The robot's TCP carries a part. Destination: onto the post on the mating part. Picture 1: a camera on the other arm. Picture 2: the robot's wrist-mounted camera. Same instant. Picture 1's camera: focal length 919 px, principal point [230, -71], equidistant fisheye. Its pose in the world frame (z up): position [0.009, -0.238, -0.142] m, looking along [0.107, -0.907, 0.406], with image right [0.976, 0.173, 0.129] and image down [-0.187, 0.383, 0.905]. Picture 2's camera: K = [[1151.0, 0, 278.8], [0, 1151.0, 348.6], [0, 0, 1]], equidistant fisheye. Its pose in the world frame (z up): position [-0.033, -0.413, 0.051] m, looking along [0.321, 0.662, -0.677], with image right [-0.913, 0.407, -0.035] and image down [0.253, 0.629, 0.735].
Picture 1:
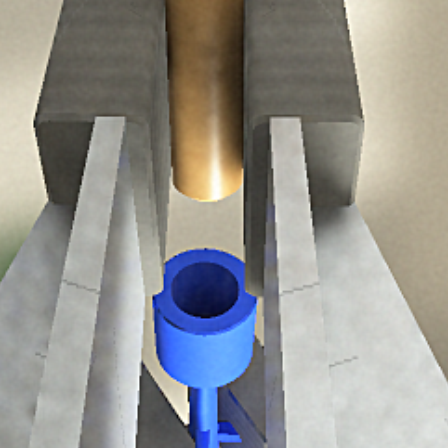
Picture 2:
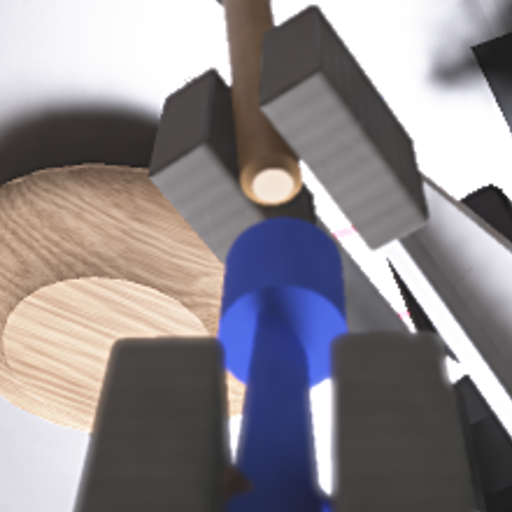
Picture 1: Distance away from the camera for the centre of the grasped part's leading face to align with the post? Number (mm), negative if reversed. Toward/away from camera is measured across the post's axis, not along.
-2
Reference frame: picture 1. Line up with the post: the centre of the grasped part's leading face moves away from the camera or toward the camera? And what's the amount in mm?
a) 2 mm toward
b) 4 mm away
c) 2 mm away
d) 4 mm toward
a
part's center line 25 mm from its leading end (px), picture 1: [203, 372]
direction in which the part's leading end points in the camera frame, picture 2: [0.01, -0.55, 0.84]
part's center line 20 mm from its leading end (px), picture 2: [282, 360]
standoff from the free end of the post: 19 mm
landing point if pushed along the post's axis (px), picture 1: [202, 179]
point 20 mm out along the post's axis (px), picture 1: [210, 301]
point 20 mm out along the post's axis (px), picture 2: [286, 282]
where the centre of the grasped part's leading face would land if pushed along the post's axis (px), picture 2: [270, 176]
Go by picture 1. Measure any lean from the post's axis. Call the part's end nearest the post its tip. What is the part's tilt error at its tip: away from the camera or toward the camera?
The tip is off by 12.5° toward the camera.
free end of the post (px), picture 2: [273, 185]
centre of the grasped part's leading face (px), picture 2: [283, 268]
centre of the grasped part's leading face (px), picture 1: [204, 289]
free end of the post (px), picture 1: [207, 187]
